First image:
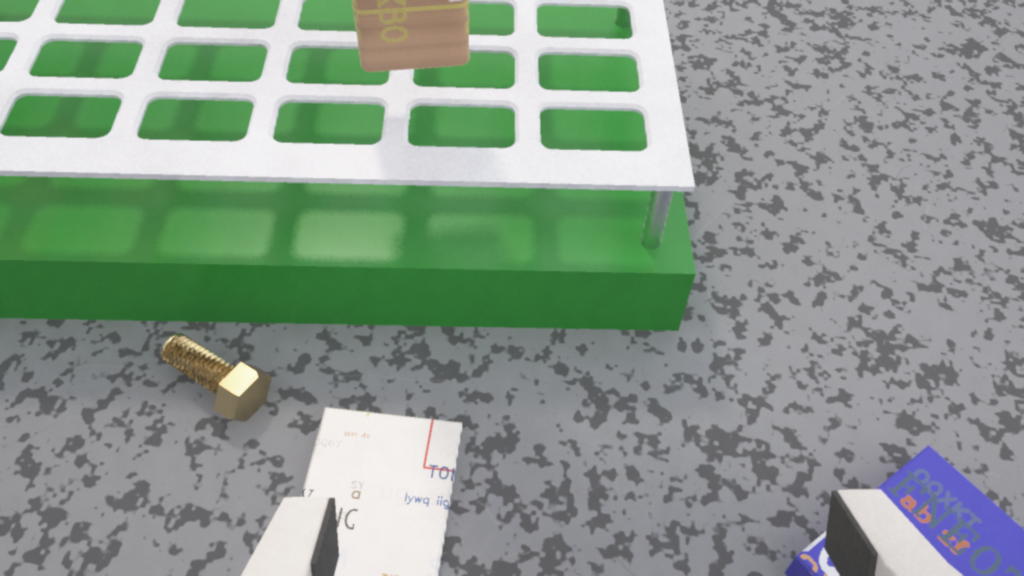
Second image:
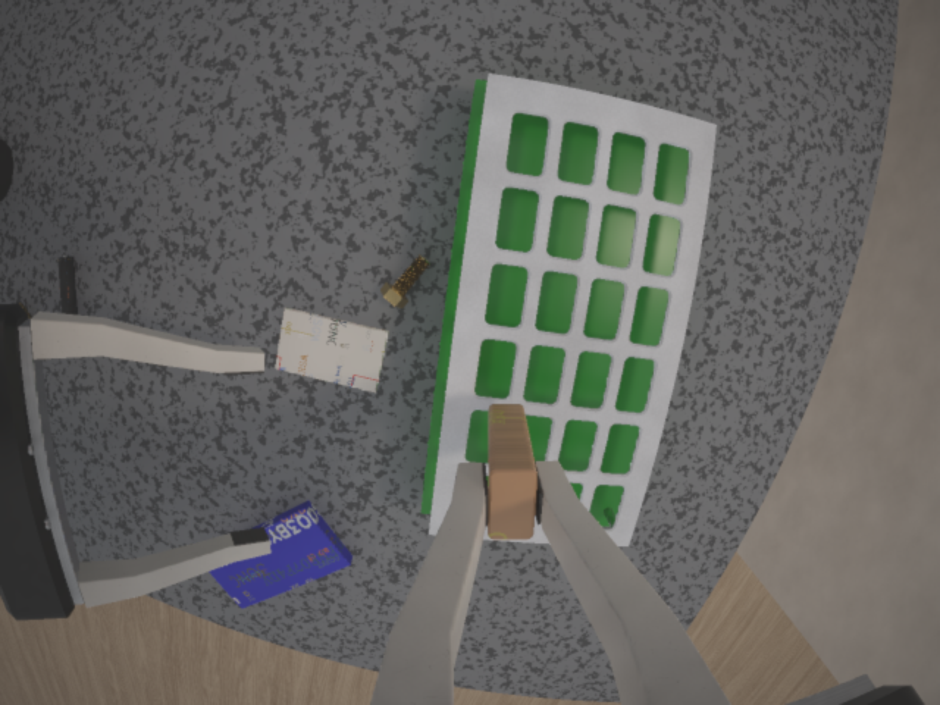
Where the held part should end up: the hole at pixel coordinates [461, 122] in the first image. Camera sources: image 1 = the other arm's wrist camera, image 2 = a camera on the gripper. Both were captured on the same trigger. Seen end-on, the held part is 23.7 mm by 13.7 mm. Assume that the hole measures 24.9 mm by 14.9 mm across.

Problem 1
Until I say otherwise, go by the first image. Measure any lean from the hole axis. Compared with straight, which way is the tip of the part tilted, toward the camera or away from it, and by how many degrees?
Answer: Away from the camera, 4.2°
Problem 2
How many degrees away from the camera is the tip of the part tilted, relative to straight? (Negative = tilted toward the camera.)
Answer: 4.2°
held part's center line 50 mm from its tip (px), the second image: (510, 492)
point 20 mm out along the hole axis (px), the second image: (488, 459)
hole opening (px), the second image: (485, 438)
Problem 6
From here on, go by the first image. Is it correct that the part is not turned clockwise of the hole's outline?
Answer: Yes
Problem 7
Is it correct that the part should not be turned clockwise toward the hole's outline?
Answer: No
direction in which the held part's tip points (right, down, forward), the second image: [0.04, -0.22, 0.97]
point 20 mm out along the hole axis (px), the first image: (461, 52)
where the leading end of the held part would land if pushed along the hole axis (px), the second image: (501, 416)
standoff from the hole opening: 16.0 mm
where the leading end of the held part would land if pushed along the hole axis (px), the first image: (417, 105)
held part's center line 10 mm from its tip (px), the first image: (411, 14)
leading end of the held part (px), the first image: (414, 50)
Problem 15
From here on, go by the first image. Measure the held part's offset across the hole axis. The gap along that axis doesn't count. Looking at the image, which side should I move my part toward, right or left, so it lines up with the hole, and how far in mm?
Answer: Right, 10.3 mm
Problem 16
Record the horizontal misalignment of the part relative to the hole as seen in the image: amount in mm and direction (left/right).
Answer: 10.3 mm left
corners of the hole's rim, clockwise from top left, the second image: (471, 409), (506, 413), (497, 466), (464, 462)
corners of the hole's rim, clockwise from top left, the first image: (410, 100), (515, 102), (515, 146), (406, 143)
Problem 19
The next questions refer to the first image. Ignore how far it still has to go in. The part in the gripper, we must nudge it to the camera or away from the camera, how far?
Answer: To the camera, 6.4 mm.
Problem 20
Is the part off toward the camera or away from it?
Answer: away
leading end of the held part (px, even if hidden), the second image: (505, 431)
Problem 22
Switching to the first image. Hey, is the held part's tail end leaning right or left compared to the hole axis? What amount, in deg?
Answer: left, 0.8 degrees
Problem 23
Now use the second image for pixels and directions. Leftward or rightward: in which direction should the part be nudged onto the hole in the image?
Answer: Leftward
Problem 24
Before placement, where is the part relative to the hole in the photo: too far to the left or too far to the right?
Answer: It's too far to the right.
